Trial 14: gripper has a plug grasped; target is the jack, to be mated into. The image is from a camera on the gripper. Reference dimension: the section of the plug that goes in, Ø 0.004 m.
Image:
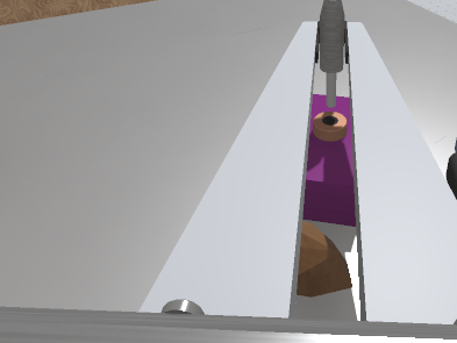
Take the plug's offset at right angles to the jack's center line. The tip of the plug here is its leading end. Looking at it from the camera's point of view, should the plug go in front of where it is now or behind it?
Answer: front

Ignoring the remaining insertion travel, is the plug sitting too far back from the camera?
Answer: Yes.

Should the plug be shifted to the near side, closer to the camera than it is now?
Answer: Yes
